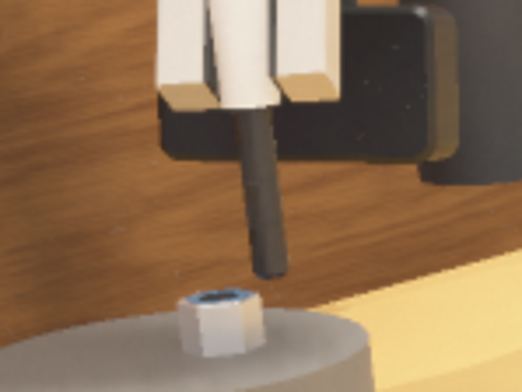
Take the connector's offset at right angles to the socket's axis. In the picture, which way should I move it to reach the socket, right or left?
left
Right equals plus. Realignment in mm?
-9.6 mm
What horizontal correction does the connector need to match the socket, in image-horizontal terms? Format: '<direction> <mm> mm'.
left 9.6 mm
